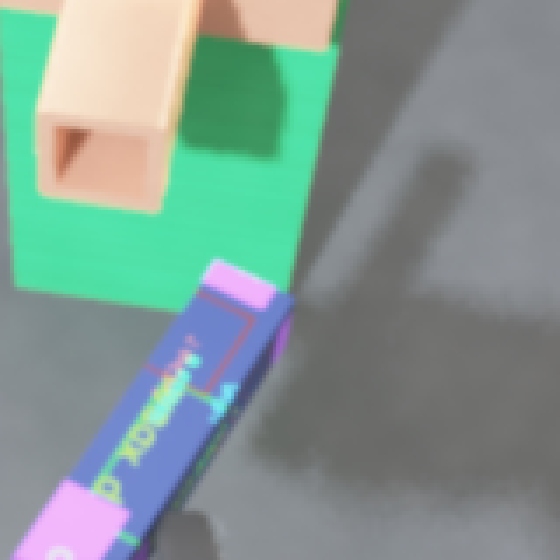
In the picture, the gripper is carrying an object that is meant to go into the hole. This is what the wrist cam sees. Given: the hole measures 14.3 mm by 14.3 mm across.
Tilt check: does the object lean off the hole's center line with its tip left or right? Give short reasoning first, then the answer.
Tip at (252, 302)
30 mm back along its center line: (149, 458)
If it were straight, that would be at (224, 483)
The difference has a component of 77.6 px left
At about 7.38 px/mm, that's 77.6 / 7.38 = 10.5 mm
Its back end leans asin(10.5 / 30) = 20° that way, so its tip points right
Answer: right
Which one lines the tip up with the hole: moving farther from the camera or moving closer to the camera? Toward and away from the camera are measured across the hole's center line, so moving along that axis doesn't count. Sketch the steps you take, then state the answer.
Tip at (252, 302), hole at (100, 163)
Gap along the axis ≈ 23.0 mm
Pushed straight in, it lands at (271, 178)
Its miss has a component of 16.0 px closer to the camera
Scale that way ≈ 4.33 px/mm
Offset = 16.0 / 4.33 = 3.7 mm
Answer: farther
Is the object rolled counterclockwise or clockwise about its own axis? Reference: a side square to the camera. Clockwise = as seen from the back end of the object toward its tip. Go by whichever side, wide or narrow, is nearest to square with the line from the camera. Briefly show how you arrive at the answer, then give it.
Across its tip, its midline runs from (217, 285) to (288, 319)
Square to the camera, that would run from (219, 280) to (286, 324)
So it's rolled about 13° counterclockwise
Answer: counterclockwise
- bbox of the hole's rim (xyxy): [54, 124, 148, 199]
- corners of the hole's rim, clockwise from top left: (54, 124), (148, 138), (144, 199), (55, 186)
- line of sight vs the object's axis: 57°
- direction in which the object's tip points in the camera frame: [0.51, -0.76, 0.40]
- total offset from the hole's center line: 26.3 mm
